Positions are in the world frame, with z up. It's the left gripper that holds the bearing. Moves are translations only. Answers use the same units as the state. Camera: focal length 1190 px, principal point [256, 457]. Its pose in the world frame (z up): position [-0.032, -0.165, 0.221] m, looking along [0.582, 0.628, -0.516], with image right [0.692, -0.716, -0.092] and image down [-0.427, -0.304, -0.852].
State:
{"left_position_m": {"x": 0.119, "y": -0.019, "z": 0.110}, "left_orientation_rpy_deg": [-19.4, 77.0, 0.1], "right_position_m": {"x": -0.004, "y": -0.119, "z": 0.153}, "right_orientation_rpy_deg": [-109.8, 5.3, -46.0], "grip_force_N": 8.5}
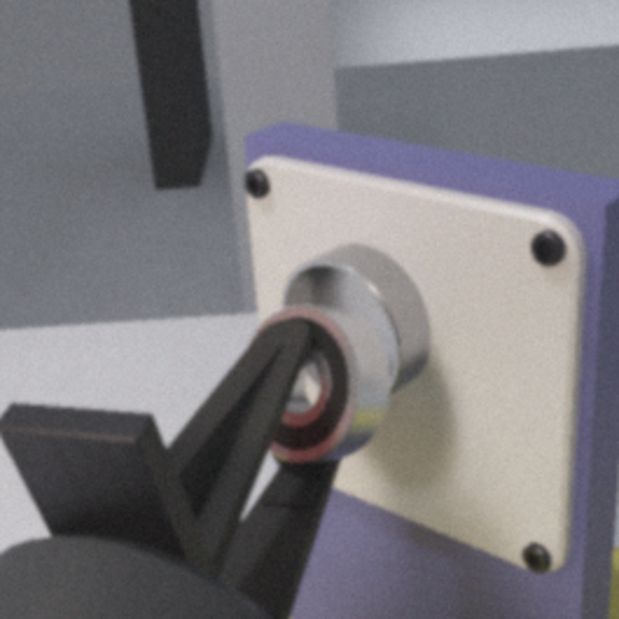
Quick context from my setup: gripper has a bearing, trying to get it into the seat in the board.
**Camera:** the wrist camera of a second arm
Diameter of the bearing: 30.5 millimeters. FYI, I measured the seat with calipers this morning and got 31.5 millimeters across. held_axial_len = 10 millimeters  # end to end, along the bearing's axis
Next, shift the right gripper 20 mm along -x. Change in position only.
{"x": -0.020, "y": 0.000, "z": 0.000}
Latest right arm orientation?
[-109.8, 5.3, -46.0]
